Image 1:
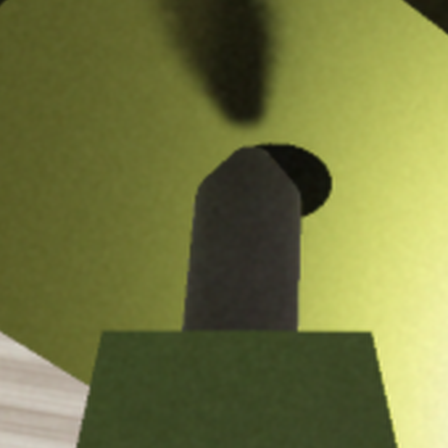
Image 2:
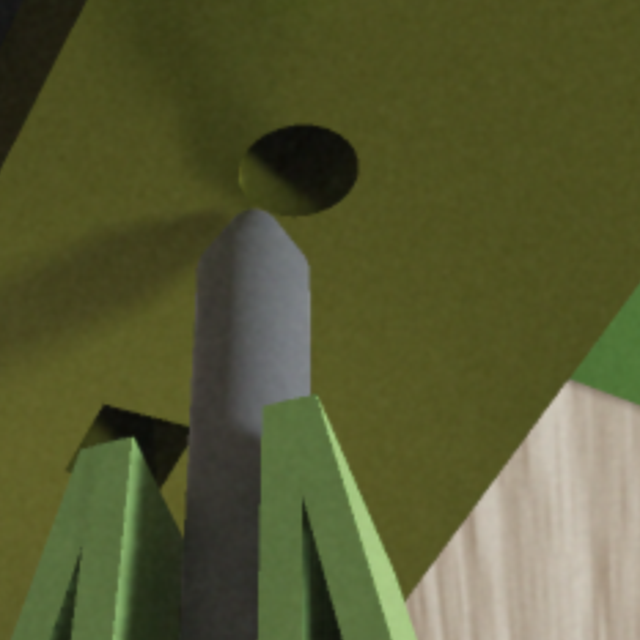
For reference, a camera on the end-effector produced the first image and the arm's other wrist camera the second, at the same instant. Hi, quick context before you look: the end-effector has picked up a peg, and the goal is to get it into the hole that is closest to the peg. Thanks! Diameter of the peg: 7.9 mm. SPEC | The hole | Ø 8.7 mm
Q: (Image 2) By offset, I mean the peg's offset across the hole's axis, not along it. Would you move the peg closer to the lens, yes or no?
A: Yes
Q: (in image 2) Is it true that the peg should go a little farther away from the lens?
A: No
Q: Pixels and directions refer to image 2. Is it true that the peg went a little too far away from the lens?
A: Yes
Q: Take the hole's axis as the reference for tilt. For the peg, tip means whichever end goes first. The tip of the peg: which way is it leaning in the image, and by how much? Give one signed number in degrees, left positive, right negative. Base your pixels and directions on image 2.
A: -6°
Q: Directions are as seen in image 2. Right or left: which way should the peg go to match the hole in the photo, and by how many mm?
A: Right, 4 mm
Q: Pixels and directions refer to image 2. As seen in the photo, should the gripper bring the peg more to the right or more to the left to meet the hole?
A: It should bring it more to the right.
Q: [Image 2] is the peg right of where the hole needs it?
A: no
